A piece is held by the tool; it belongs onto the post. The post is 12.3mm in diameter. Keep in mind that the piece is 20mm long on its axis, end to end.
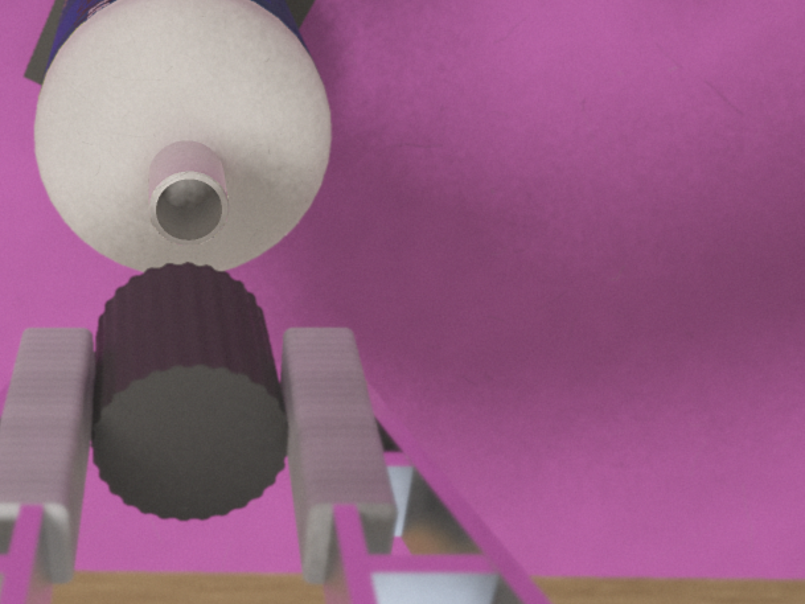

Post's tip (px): [189, 210]
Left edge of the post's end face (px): [148, 213]
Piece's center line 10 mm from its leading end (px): [186, 390]
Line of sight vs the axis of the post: 25°
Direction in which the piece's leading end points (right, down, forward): [-0.05, -0.58, 0.81]
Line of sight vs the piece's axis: 33°
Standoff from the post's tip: 4.4 cm
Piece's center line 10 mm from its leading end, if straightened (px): [184, 389]
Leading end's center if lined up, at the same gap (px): [203, 374]
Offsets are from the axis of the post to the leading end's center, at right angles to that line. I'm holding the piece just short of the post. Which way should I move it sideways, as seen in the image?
Right.
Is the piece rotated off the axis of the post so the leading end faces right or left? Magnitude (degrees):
1° left
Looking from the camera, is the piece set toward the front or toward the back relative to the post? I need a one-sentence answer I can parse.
It is set toward the front.
